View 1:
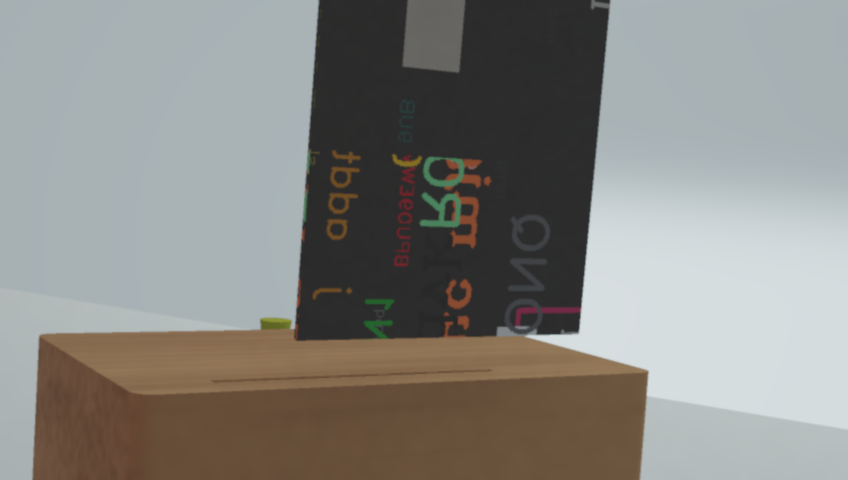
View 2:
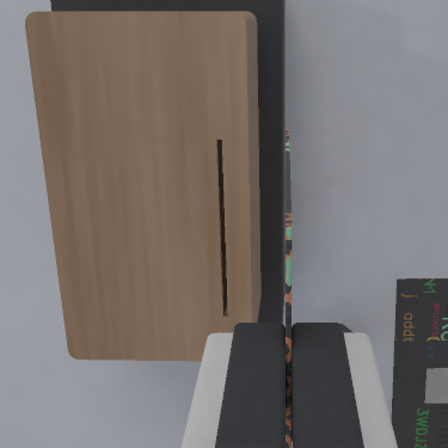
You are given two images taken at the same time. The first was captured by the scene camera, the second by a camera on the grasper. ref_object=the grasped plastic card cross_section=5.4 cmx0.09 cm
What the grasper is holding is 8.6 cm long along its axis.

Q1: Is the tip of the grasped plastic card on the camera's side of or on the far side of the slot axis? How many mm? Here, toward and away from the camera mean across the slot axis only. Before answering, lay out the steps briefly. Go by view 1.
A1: View 1: tip at (446, 337), slot at (360, 375)
View 2: tip at (287, 227), slot at (222, 232)
Let g be the gap along the axis, d the offset away from view 1's camera, and s the offset to the right in view 1
s ≈ 13.9 mm
In view 1 it looks 6.9 mm out along the axis: 0.98 g + 0.18 d - 0.01 s = 6.9
In view 2 it looks 16.3 mm across the axis (right is positive): -0.98 d + 0.18 s = 16.3
Solving: g = 9.8 mm, d = -14.1 mm
Answer: 14.1 mm to the camera's side
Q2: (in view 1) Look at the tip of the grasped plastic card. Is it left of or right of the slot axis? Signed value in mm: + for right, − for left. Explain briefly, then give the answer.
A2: Tip at (446, 337), slot at (360, 375)
Gap along the axis ≈ 9.7 mm
Pushed straight in, it lands at (442, 396)
Its miss has a component of 82.6 px right
Scale that way ≈ 5.96 px/mm
Offset = 82.6 / 5.96 = 13.9 mm
Answer: 13.9
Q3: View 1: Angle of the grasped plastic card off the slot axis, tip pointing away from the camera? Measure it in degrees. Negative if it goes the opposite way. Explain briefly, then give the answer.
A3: Tip at (446, 337)
50 mm back along its center line: (472, 25)
If it were straight, that would be at (467, 26)
The difference has a component of 0.7 px towards the camera
At about 0.67 px/mm, that's 0.7 / 0.67 = 1.0 mm
Its rear end leans asin(1.0 / 50) = 1° that way, so its tip points away from the camera
Answer: 1
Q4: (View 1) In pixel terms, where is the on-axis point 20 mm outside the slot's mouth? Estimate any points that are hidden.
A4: (368, 260)
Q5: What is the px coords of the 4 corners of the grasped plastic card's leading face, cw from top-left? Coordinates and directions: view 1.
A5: (302, 339), (569, 334), (572, 334), (304, 341)
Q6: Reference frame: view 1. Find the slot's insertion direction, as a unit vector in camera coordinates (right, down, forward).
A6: [-0.07, 1.00, 0.07]
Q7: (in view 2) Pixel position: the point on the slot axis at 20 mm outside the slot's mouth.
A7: (214, 255)
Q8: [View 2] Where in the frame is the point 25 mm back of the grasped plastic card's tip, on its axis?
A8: (287, 258)
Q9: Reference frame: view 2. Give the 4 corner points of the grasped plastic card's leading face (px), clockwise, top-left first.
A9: (285, 135), (289, 135), (288, 312), (285, 312)
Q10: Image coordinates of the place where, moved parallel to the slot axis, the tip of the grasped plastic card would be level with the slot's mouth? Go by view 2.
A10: (288, 217)
